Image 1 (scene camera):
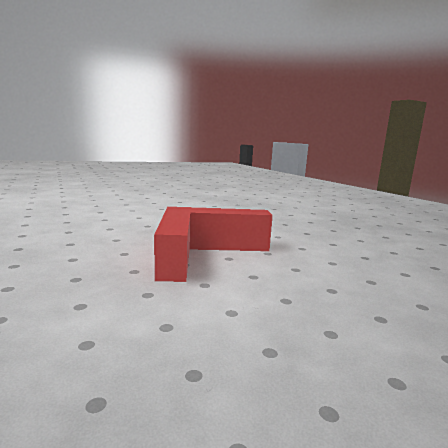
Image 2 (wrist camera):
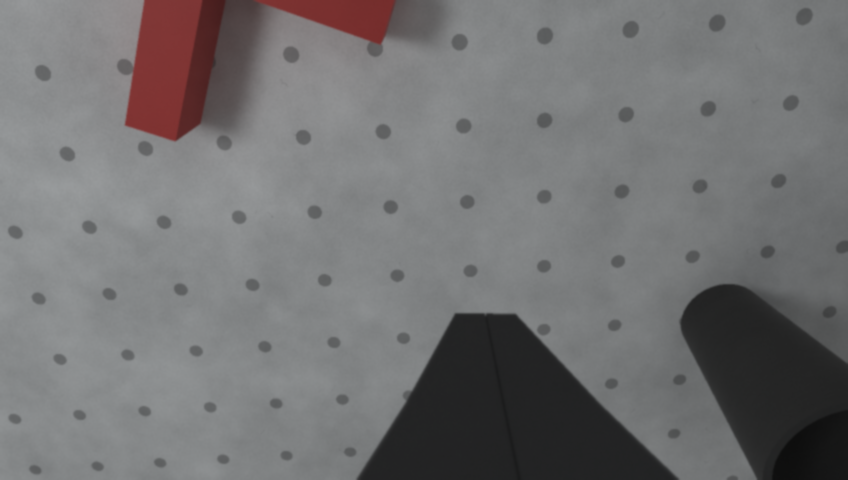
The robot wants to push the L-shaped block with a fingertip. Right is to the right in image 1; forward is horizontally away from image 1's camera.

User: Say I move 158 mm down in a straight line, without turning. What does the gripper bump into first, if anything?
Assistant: Nothing
